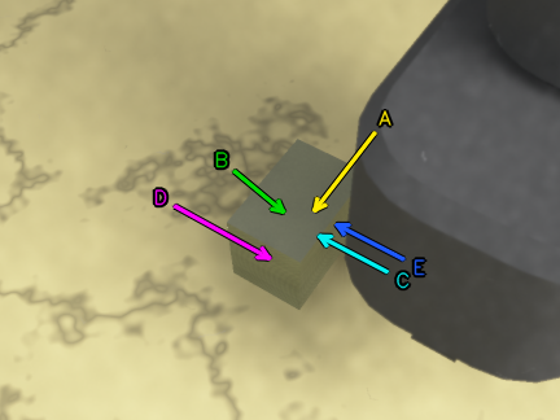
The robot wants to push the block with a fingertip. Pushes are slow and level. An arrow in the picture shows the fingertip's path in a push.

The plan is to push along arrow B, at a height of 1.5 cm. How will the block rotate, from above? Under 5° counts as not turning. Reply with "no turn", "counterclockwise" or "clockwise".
no turn

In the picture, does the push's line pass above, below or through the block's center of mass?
Through it

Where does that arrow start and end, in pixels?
From (234, 171) to (283, 211)
